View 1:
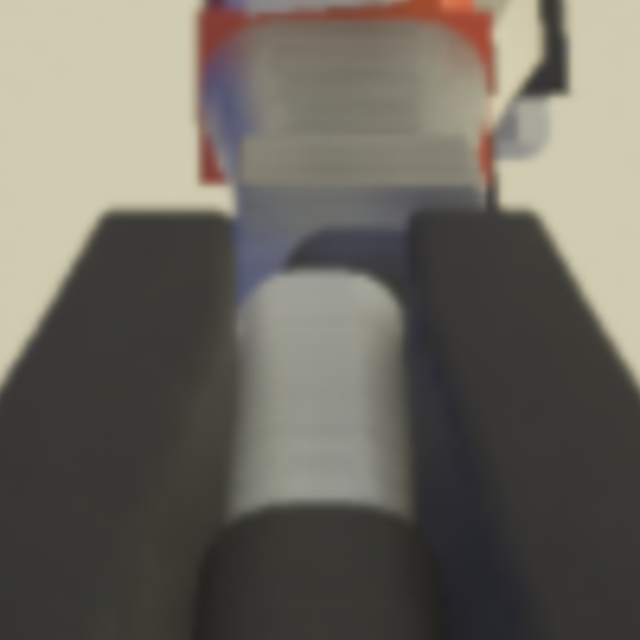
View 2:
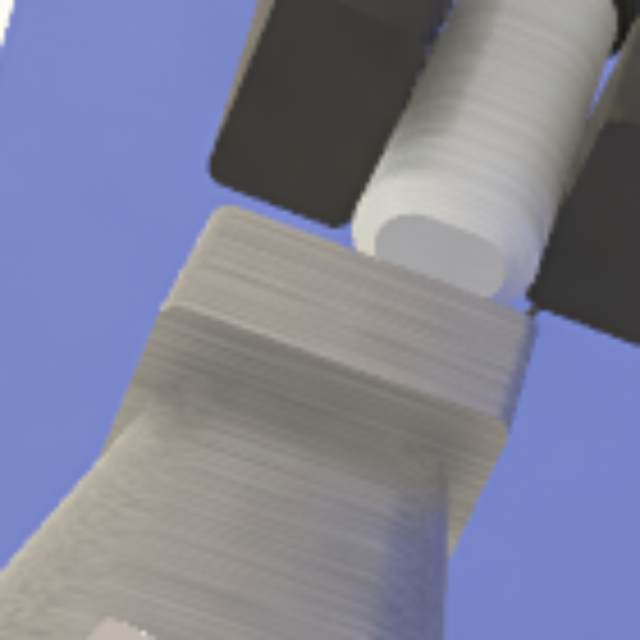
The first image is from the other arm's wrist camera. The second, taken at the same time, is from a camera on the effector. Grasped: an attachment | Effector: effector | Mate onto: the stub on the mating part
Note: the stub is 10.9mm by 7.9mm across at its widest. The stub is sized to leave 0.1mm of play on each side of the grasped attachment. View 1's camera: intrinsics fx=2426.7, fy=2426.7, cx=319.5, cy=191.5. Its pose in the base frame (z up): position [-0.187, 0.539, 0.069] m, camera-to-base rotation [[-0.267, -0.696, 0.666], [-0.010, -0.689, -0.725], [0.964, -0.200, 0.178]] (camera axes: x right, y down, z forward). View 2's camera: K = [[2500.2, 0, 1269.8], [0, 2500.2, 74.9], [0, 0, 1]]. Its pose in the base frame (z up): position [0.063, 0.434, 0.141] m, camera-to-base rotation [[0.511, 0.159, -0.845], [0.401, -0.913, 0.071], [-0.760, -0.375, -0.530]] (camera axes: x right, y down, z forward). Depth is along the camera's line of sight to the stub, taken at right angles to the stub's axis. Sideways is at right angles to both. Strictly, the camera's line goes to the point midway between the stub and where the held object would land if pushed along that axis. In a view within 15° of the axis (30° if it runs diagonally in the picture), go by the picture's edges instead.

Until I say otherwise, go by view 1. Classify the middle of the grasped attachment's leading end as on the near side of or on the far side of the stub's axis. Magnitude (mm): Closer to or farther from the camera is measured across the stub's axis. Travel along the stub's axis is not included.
2 mm to the far side
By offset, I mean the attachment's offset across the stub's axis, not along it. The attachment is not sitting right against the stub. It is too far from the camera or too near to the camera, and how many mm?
Too far from the camera, by 2 mm.
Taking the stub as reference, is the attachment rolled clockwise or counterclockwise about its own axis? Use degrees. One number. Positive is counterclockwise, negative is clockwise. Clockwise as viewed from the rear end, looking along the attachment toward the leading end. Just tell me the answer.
0
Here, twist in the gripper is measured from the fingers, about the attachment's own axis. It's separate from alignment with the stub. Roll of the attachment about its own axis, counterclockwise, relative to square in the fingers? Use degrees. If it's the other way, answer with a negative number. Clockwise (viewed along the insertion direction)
+7
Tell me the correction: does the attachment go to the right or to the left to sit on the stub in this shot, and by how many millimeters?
To the left, 3 millimeters
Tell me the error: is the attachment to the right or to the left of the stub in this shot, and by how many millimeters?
To the right, 3 millimeters
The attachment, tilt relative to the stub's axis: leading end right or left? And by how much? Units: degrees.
1° right
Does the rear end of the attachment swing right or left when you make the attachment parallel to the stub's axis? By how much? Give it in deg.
1° right
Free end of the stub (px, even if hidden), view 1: [319, 318]
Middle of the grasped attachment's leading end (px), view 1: [360, 279]
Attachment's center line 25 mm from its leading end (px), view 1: [349, 160]
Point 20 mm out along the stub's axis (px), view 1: [319, 212]
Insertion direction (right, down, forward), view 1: [0.00, 0.35, -0.94]
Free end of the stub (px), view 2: [440, 258]
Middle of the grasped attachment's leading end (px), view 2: [337, 363]
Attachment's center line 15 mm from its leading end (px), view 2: [270, 532]
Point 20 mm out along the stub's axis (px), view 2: [360, 458]
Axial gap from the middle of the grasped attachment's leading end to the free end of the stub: 11 mm
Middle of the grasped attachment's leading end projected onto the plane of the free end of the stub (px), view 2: [382, 261]
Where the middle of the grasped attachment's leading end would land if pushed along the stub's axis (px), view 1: [362, 340]
